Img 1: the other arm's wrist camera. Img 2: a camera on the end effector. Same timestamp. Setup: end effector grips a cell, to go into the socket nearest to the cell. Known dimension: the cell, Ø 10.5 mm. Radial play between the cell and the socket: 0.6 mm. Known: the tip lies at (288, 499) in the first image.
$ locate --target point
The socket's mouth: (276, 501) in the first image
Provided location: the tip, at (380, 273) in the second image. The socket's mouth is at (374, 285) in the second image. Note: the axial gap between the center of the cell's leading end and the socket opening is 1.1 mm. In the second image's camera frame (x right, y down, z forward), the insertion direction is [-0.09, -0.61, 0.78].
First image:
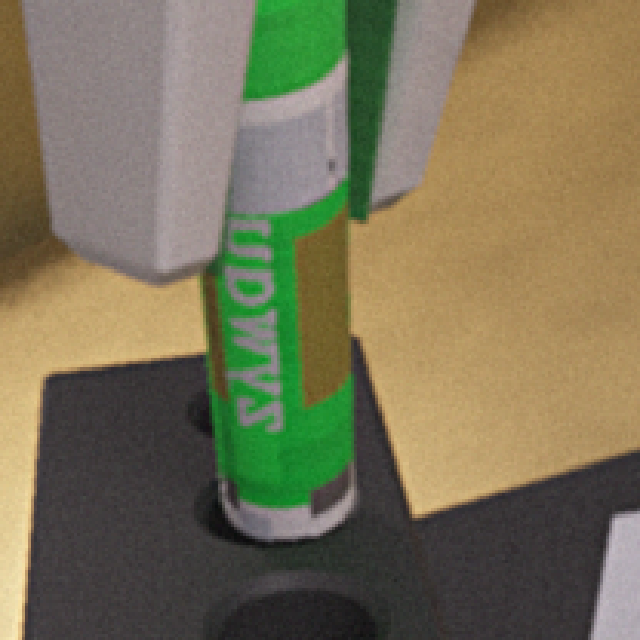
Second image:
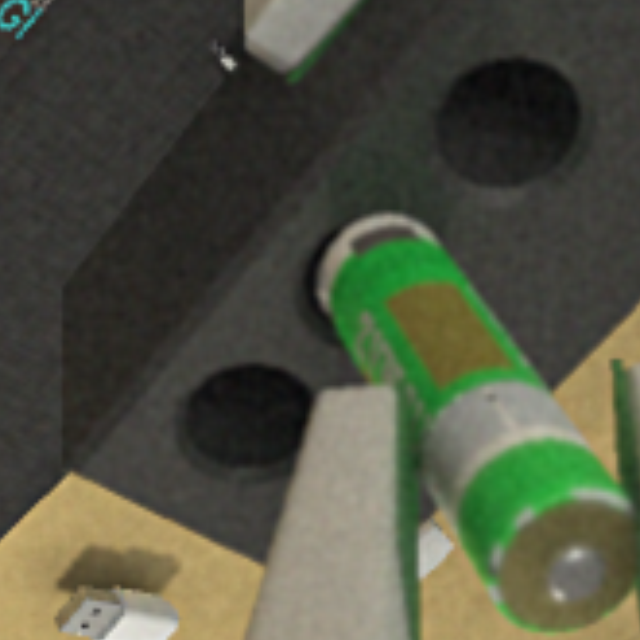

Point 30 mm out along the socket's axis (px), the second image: (431, 524)
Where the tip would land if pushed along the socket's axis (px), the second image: (378, 266)
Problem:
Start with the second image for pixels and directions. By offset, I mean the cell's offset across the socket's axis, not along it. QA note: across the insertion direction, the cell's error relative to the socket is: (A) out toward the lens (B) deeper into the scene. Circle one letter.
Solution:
A
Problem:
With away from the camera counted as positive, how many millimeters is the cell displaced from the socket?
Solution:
-1.8 mm
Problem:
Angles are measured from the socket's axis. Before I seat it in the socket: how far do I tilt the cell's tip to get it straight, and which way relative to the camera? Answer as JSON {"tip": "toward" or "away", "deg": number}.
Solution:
{"tip": "toward", "deg": 7}
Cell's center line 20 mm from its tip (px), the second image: (453, 386)
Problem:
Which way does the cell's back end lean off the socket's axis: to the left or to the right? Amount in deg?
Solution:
9° right
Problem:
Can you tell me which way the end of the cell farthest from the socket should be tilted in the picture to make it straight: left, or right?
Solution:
Left
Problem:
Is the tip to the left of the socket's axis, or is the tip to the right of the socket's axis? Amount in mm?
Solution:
0.7 mm right
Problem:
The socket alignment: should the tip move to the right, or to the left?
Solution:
Left
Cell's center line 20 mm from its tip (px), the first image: (274, 291)
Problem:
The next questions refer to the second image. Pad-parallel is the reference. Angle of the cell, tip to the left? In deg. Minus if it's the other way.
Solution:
17
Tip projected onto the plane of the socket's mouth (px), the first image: (289, 510)
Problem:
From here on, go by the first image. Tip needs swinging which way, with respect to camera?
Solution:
Toward the camera.
